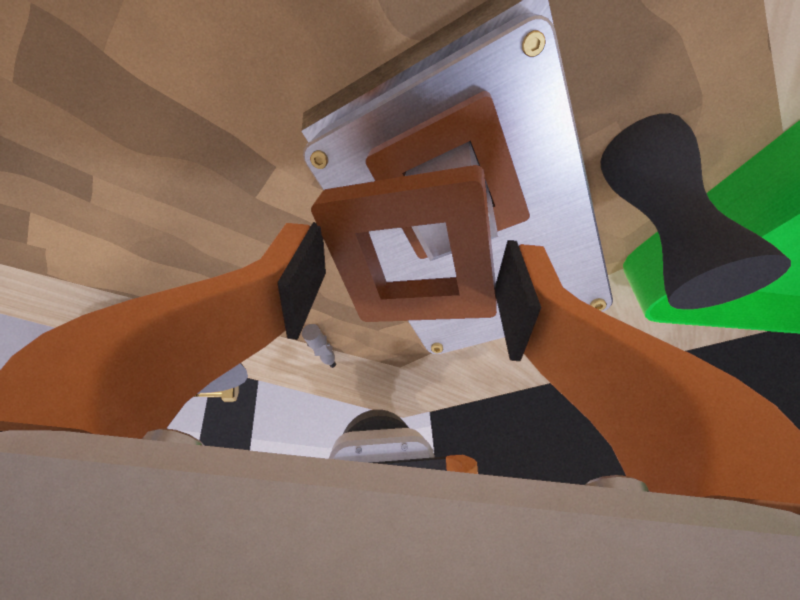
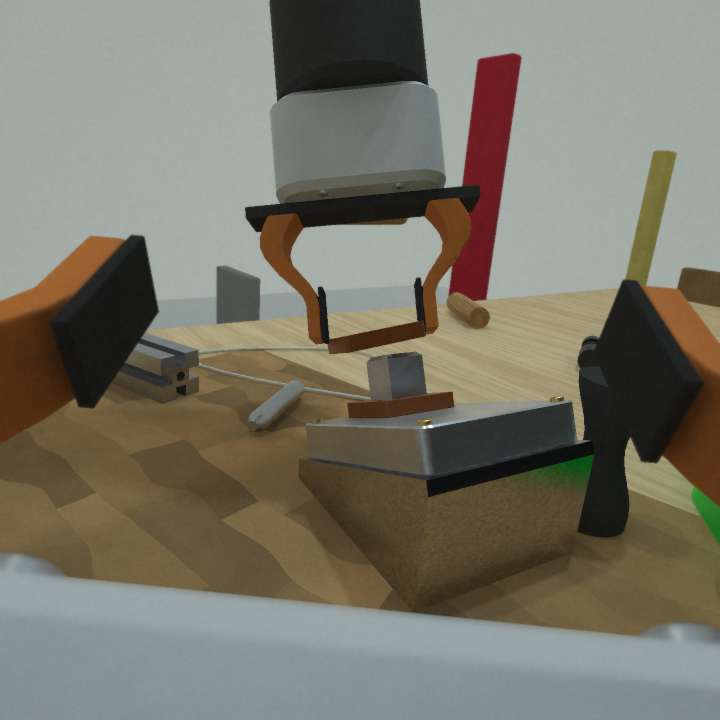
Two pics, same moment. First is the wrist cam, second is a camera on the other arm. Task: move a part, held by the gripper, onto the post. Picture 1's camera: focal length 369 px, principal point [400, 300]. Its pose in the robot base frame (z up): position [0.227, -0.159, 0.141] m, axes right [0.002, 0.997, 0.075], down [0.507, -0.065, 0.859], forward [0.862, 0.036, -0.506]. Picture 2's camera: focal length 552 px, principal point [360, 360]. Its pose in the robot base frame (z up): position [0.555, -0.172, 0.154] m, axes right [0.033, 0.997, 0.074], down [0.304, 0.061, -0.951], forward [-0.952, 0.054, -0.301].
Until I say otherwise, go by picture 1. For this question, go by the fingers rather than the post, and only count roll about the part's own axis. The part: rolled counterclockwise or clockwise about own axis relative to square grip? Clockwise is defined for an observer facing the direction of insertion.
counterclockwise
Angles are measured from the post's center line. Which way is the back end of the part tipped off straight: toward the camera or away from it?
The back end is tipped away from the camera.
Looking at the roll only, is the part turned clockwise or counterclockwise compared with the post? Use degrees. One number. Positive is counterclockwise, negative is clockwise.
-14
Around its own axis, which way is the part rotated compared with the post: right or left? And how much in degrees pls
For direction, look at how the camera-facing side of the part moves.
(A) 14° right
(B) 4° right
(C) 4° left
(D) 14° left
A
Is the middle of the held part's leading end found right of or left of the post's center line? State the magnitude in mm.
8 mm left
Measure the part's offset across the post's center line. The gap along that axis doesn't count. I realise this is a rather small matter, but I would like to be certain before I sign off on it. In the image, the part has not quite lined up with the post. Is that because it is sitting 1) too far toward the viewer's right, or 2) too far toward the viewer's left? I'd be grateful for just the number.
2
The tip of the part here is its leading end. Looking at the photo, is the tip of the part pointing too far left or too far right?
It's pointing too far right.
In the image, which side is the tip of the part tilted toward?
Right
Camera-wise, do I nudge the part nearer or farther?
nearer
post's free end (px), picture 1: [449, 223]
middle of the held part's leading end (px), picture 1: [414, 247]
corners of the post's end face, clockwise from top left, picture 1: [407, 209], [467, 183], [489, 237], [433, 257]
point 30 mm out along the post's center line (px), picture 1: [447, 296]
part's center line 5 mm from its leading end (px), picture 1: [411, 259]
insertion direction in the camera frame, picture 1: [0.11, -0.63, 0.77]
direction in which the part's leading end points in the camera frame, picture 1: [0.19, -0.69, 0.70]
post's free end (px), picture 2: [393, 354]
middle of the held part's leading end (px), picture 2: [375, 345]
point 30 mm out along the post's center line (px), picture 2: [385, 293]
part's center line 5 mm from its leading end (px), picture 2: [373, 335]
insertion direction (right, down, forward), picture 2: [0.12, 0.99, -0.04]
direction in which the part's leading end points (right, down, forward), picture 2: [0.20, 0.98, 0.05]
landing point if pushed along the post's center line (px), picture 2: [376, 356]
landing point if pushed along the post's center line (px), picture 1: [416, 237]
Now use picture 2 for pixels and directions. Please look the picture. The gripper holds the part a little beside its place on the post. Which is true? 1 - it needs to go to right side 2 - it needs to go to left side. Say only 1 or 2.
1
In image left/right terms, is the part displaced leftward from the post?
Yes
